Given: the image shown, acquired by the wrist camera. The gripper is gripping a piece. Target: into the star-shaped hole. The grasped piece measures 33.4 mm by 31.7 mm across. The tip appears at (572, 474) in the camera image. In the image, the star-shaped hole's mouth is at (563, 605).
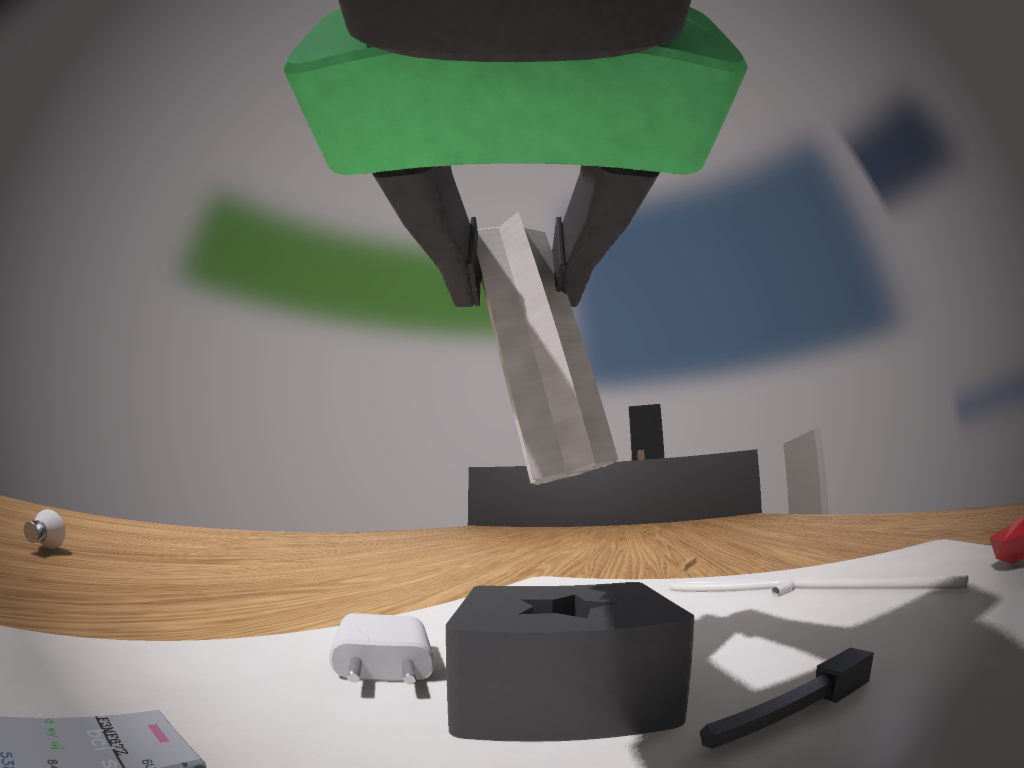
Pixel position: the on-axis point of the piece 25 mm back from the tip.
(554, 407)
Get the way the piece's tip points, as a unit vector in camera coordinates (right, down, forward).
[0.23, 0.93, -0.29]
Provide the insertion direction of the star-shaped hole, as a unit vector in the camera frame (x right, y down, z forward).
[0.00, 0.95, -0.30]
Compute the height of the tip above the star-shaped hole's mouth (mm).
45
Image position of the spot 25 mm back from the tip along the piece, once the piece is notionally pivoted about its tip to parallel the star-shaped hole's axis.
(570, 405)
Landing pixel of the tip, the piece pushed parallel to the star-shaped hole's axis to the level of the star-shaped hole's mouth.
(572, 602)
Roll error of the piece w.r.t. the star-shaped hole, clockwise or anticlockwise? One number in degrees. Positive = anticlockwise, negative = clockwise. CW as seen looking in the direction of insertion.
2.0
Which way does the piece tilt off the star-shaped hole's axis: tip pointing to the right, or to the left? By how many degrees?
13.4° right
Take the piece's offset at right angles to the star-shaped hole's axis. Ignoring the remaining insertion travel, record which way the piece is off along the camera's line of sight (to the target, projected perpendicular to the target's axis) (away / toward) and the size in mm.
Away, 4 mm
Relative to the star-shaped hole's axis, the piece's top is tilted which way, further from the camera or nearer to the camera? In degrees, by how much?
2.0° nearer
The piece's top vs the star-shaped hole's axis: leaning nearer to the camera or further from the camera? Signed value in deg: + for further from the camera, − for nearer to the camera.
-2.0
